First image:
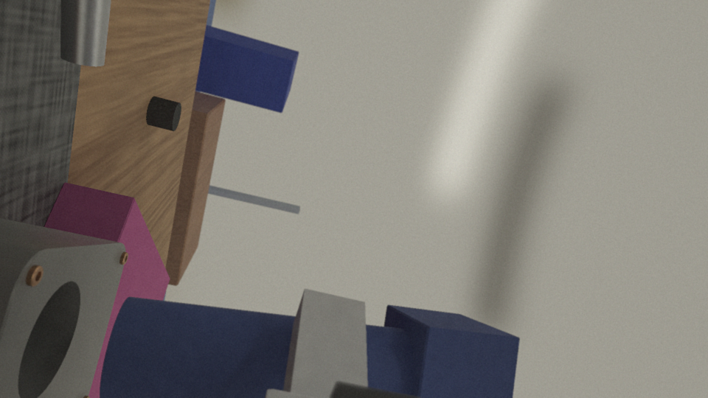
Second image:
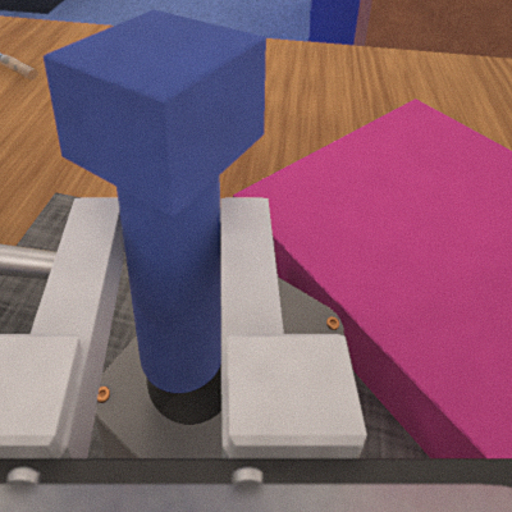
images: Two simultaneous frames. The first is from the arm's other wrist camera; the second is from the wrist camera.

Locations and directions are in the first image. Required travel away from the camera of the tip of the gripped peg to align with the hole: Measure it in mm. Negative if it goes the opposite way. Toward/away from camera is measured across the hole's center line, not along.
3
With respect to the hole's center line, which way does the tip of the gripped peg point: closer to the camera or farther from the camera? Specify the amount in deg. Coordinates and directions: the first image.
2 deg closer
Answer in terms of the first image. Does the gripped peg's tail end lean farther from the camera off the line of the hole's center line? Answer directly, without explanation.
Yes
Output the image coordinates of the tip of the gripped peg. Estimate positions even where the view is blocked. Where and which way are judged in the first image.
(117, 348)
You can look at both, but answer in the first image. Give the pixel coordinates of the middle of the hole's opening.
(52, 339)
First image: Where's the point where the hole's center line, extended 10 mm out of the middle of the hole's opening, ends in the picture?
(93, 346)
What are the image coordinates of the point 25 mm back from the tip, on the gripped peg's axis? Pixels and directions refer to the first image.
(216, 357)
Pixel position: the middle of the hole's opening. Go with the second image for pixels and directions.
(191, 372)
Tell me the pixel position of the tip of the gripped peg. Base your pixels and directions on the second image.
(181, 348)
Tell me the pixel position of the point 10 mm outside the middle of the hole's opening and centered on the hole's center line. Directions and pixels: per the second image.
(190, 355)
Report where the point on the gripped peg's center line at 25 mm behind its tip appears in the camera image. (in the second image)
(177, 293)
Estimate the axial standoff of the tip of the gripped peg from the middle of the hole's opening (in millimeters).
17
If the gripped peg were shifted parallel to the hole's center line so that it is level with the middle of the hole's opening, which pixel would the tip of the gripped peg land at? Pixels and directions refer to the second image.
(184, 377)
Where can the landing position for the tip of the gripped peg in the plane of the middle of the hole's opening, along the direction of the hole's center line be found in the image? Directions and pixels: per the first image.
(49, 337)
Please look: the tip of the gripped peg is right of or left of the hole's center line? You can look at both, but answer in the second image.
Left
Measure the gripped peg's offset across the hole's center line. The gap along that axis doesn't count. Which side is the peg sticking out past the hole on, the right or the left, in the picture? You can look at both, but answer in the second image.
left
